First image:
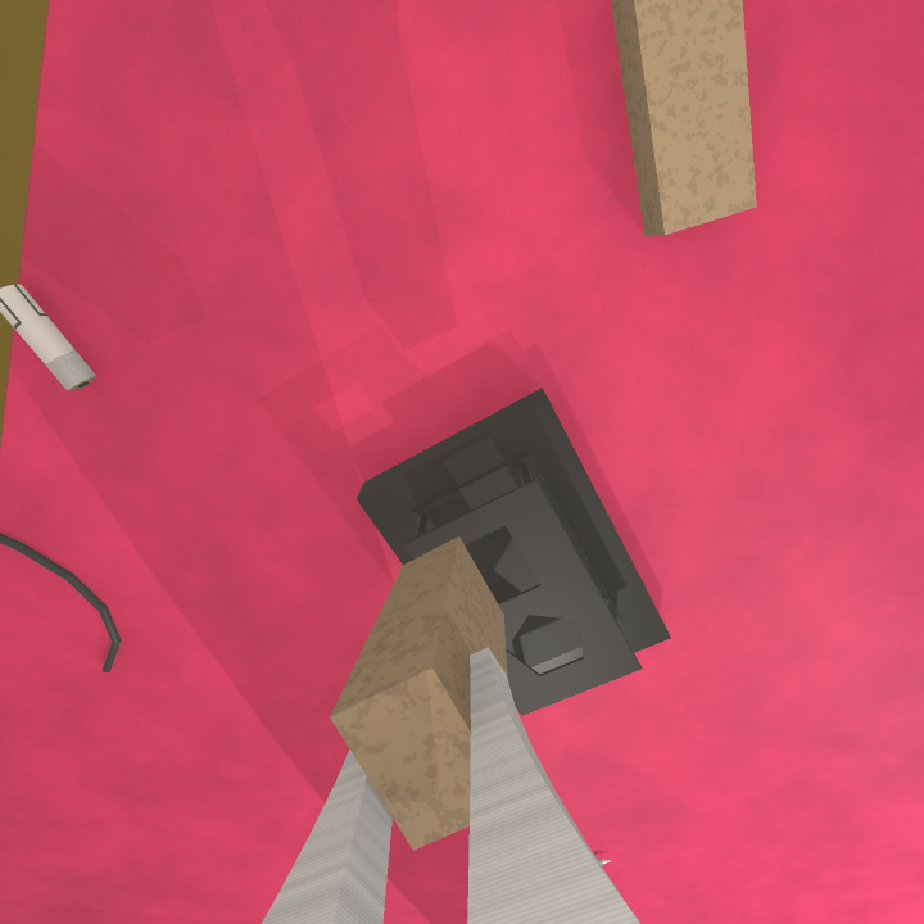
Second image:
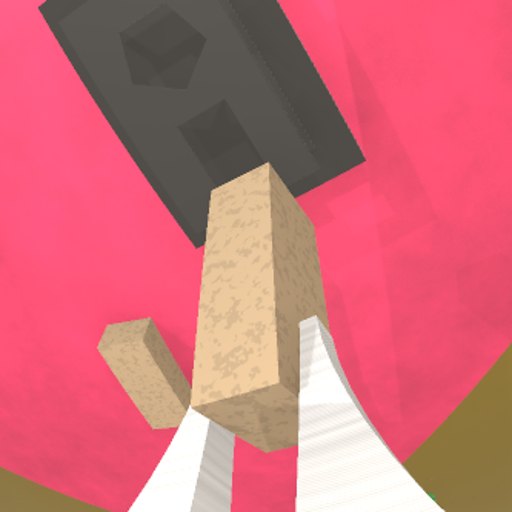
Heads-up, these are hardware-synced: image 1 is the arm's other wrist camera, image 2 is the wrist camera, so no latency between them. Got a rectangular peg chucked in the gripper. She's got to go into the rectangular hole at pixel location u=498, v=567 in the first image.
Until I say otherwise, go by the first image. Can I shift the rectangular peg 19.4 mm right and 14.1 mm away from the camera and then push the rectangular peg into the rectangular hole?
No. Tilt the rectangular peg's tail end 13.2° away from the camera, pivoting on its tip. Then make that move, and push it straight in.
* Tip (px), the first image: [453, 590]
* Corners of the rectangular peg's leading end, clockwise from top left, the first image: [402, 565], [459, 536], [504, 615], [447, 642]
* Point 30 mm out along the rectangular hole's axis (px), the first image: [502, 610]
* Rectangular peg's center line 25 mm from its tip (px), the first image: [448, 620]
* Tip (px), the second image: [264, 208]
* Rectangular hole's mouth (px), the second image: [222, 147]
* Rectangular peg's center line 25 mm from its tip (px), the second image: [265, 253]
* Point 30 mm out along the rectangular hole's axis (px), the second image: [213, 171]
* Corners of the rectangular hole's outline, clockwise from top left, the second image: [176, 127], [224, 98], [267, 166], [219, 192]
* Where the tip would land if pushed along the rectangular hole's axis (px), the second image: [266, 174]
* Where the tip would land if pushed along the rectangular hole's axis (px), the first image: [455, 542]
